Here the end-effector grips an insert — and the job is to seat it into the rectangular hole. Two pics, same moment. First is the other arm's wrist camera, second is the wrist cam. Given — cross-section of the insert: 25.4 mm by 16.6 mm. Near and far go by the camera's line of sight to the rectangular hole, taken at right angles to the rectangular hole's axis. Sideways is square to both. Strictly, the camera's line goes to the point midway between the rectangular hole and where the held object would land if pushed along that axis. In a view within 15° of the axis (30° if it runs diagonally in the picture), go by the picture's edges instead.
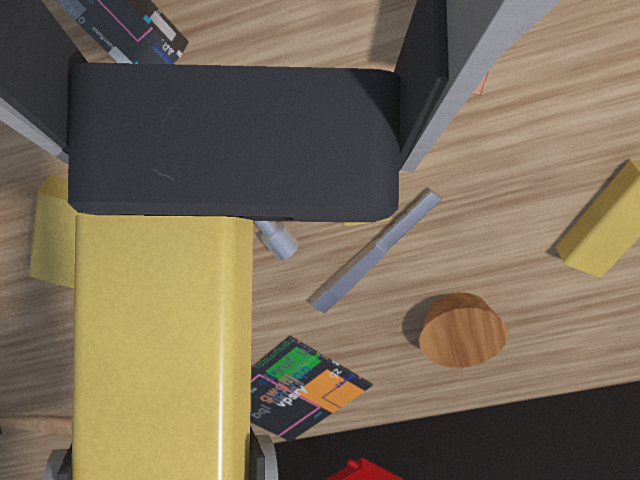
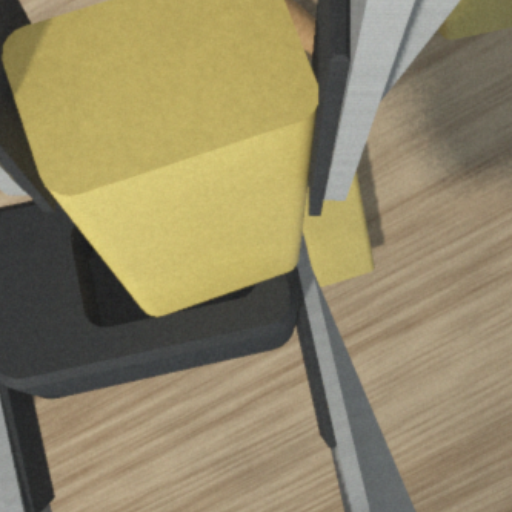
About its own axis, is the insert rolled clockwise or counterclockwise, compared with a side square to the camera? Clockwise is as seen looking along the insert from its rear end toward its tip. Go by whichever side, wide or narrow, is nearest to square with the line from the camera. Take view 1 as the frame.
counterclockwise

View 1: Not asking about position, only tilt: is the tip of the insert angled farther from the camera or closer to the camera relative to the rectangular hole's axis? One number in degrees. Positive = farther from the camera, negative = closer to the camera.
0

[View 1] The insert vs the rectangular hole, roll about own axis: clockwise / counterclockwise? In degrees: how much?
counterclockwise, 7 deg

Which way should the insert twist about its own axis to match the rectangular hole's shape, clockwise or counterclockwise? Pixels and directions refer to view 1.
clockwise

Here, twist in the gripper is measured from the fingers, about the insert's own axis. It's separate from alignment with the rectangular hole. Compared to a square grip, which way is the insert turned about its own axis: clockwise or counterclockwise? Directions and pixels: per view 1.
counterclockwise

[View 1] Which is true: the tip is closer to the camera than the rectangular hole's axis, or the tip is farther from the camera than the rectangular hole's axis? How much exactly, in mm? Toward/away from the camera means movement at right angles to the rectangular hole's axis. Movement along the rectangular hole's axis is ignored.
farther, 1.9 mm
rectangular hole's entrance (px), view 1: (211, 217)
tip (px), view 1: (169, 218)
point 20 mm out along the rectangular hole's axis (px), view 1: (210, 340)
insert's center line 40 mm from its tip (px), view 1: (165, 462)
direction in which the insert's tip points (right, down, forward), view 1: [0.01, -1.00, 0.00]
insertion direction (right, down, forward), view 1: [0.01, -1.00, 0.00]
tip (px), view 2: (208, 244)
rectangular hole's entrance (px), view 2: (163, 257)
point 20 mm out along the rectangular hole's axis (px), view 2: (145, 220)
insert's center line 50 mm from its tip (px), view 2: (172, 116)
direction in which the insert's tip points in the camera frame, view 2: [-0.03, 0.20, 0.98]
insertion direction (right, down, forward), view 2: [-0.03, 0.20, 0.98]
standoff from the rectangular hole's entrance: 0.2 mm
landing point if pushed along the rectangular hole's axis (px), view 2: (208, 244)
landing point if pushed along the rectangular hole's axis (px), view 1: (169, 217)
